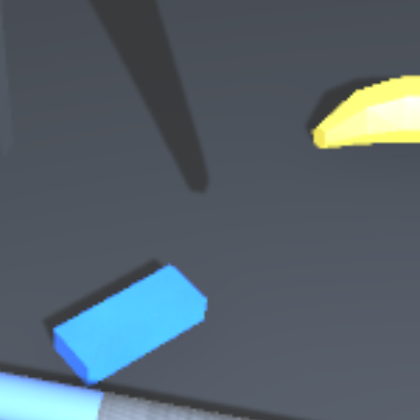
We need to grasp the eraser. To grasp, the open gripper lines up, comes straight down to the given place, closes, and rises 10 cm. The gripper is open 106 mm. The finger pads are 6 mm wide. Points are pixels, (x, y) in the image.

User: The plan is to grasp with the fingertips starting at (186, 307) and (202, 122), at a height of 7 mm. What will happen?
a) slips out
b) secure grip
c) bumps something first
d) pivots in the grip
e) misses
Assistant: c
